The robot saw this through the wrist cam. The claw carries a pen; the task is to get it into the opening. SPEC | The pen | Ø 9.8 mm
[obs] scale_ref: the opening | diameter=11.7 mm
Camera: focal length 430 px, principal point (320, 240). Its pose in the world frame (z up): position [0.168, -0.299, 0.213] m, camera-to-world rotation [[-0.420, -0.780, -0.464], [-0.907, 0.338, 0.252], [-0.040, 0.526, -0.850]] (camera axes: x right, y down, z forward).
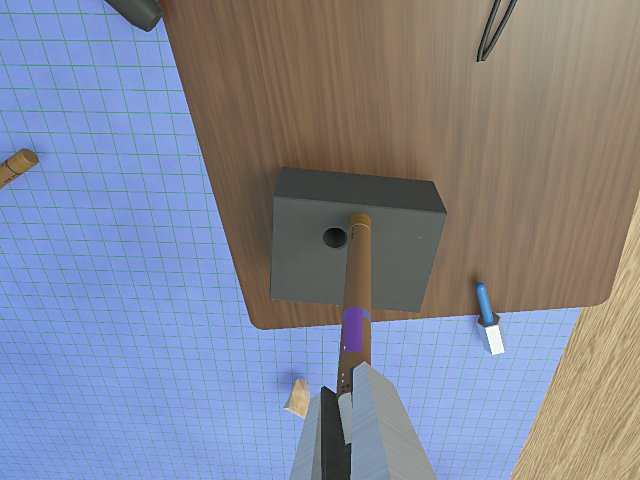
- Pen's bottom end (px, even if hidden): (360, 220)
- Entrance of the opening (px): (334, 238)
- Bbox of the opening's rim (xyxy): [322, 228, 346, 248]
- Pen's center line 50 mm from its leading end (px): (357, 289)
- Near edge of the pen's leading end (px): (360, 213)
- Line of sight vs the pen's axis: 30.8 degrees
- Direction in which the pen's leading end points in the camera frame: [0.10, -0.55, 0.83]
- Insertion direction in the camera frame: [0.04, -0.53, 0.85]
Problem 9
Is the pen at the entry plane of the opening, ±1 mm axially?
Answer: Yes
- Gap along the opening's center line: 0 mm
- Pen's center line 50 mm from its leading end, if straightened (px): (365, 286)
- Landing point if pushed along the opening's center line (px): (360, 220)
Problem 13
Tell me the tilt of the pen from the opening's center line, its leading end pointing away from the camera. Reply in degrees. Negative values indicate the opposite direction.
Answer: -1.5
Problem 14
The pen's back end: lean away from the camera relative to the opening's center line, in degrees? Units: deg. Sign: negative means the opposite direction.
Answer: 1.5
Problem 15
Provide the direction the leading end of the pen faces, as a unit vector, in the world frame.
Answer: [0.00, -0.06, -1.00]
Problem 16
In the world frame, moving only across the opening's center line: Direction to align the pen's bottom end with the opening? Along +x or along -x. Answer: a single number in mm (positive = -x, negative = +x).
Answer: 5
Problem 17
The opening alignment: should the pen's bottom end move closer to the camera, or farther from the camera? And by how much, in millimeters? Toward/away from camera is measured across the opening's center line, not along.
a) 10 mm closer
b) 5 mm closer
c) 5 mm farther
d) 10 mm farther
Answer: d
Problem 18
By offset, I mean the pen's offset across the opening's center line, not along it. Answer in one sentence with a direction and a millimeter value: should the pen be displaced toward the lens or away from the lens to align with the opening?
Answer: It should be displaced 10 mm away from the lens.
